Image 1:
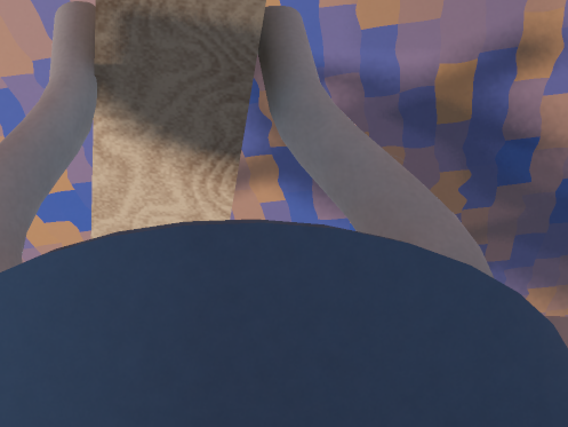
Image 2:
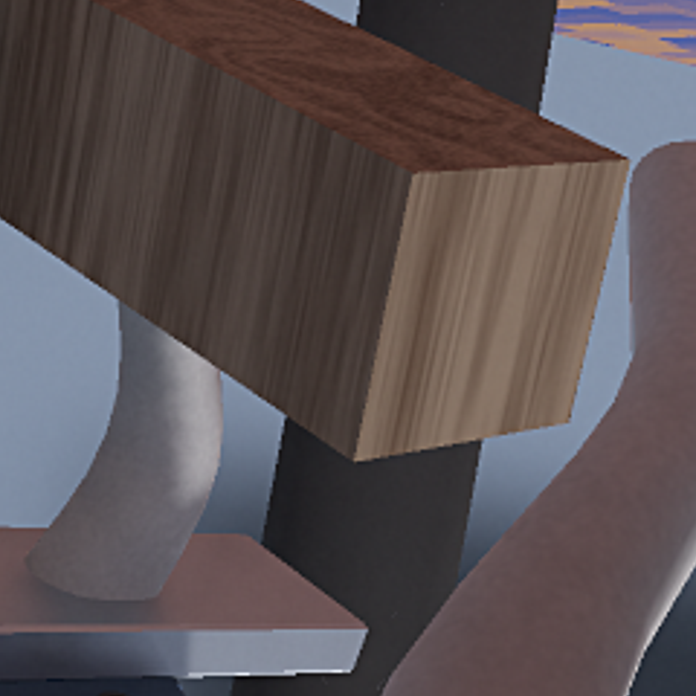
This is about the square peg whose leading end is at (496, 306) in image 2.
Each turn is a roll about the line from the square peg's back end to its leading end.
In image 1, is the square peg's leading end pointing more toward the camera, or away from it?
away
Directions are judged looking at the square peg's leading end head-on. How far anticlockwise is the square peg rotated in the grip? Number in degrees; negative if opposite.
12
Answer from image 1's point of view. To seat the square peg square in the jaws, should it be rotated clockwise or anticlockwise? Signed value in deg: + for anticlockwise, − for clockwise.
12
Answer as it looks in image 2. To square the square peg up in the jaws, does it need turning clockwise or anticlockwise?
clockwise
